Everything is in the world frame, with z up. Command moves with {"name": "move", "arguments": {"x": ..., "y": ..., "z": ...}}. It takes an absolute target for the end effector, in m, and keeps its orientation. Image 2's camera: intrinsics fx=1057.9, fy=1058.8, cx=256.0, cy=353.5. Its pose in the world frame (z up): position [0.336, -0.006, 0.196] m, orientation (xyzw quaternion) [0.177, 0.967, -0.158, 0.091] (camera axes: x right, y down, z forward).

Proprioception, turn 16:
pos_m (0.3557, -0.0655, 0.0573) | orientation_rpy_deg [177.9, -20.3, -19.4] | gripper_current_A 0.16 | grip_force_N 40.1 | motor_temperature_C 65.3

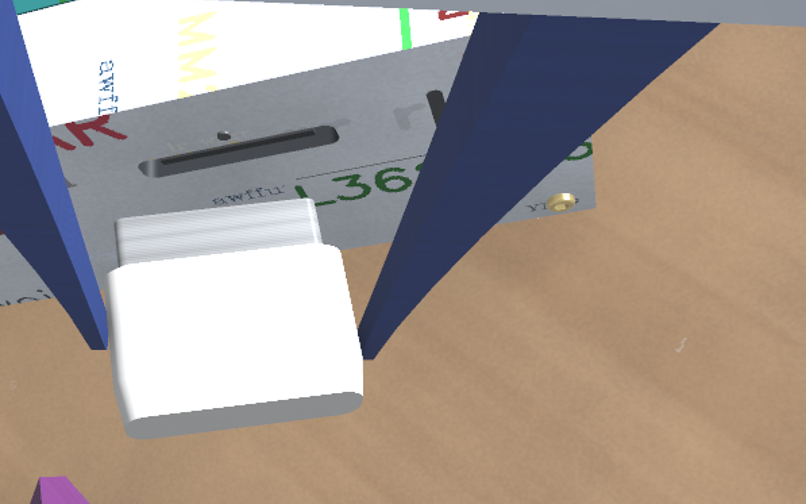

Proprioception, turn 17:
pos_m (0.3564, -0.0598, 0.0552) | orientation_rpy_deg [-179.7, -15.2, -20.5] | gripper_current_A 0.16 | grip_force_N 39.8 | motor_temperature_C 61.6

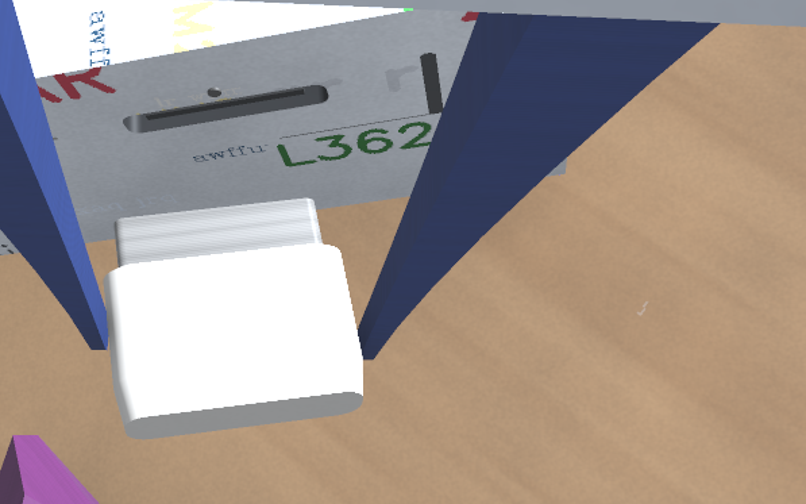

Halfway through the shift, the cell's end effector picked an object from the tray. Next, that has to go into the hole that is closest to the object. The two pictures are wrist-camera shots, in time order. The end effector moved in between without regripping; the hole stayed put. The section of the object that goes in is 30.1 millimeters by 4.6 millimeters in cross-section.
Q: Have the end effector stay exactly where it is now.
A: {"name": "move", "arguments": {"x": 0.3564, "y": -0.0598, "z": 0.0552}}
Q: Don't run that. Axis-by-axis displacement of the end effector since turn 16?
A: (0.0007, 0.0057, -0.0021)
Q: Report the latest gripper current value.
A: 0.16 A
